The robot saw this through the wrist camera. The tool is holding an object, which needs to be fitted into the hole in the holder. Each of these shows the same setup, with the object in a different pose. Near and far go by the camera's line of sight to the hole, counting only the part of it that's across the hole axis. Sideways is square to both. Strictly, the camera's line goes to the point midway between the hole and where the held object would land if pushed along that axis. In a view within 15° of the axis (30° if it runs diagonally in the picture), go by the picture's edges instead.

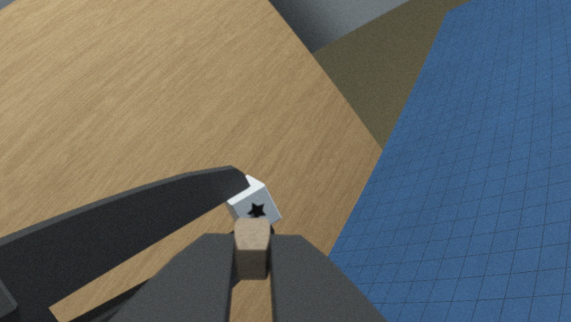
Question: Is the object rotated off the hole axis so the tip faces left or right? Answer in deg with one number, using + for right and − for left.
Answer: 15
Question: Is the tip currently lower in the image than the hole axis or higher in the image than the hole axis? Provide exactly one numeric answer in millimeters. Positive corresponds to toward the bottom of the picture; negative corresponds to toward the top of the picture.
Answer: 1
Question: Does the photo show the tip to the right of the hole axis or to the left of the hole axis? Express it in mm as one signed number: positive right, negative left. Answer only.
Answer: -3
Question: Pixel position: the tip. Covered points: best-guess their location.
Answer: (252, 220)
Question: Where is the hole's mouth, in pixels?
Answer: (256, 211)
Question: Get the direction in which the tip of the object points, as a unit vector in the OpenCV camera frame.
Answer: [0.01, -0.26, 0.96]

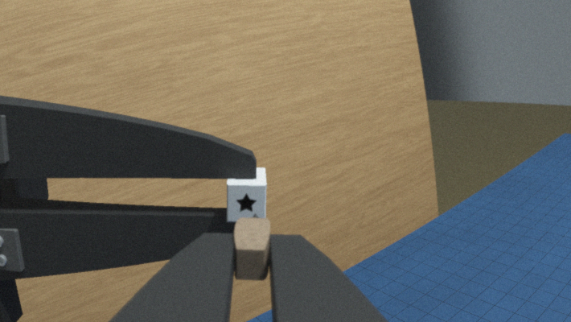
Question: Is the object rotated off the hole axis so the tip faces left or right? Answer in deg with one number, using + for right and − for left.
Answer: 2
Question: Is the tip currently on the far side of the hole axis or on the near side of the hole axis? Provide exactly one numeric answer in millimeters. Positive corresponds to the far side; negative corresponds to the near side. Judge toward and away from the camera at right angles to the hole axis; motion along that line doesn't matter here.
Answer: 2
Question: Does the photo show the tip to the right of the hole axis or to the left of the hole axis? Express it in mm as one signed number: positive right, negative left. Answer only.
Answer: 3
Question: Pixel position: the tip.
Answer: (255, 220)
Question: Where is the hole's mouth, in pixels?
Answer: (246, 203)
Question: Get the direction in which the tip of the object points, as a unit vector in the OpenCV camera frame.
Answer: [0.05, -0.27, 0.96]

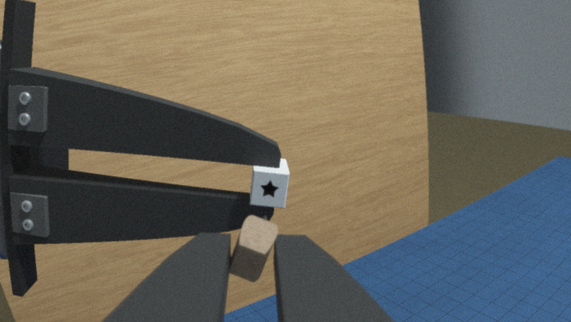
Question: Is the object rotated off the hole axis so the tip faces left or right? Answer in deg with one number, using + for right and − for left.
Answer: 8
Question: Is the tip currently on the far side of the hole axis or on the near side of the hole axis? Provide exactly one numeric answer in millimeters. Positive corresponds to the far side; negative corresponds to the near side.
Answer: 3
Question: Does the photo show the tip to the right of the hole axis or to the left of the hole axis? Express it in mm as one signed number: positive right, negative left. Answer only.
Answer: -3
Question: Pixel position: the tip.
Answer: (263, 222)
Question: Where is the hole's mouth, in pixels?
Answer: (269, 189)
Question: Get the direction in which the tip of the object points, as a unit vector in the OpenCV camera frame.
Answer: [0.16, -0.24, 0.96]

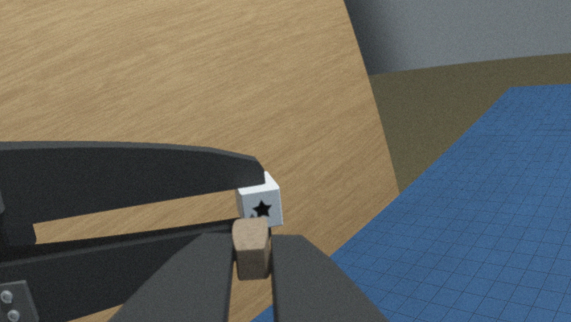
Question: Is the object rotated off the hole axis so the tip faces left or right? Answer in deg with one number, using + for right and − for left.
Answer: 9
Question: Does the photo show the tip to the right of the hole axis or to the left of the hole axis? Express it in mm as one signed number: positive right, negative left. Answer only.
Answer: -4
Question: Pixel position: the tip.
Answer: (252, 220)
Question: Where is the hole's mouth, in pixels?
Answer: (262, 209)
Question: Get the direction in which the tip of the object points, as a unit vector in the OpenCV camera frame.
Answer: [0.01, -0.26, 0.96]

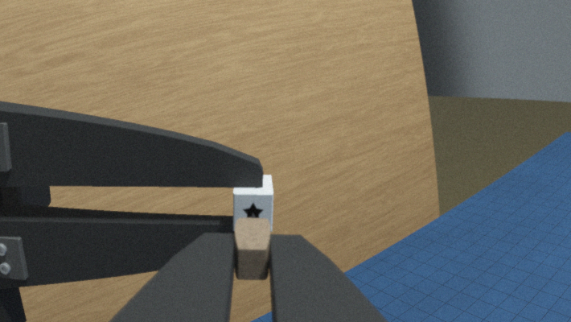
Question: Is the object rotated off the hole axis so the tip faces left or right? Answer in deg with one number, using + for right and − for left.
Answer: 0
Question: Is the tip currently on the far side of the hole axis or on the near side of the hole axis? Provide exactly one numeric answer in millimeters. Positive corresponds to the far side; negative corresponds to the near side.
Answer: 0
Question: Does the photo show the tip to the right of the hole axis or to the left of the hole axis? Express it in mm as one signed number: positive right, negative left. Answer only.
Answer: 0
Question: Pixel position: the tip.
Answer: (252, 220)
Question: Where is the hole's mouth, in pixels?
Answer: (252, 212)
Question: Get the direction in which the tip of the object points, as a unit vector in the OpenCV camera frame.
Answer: [0.01, -0.26, 0.96]
